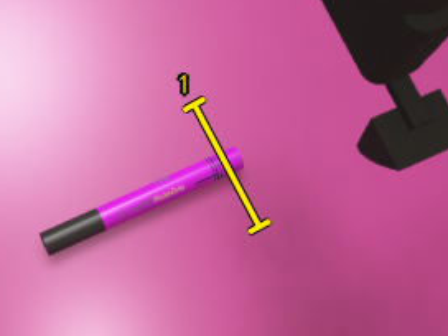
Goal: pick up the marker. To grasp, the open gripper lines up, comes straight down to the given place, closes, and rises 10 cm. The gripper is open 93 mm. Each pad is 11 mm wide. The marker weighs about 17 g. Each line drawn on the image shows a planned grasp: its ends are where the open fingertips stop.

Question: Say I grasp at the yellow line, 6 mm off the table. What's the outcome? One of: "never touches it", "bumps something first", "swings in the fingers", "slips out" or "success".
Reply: success
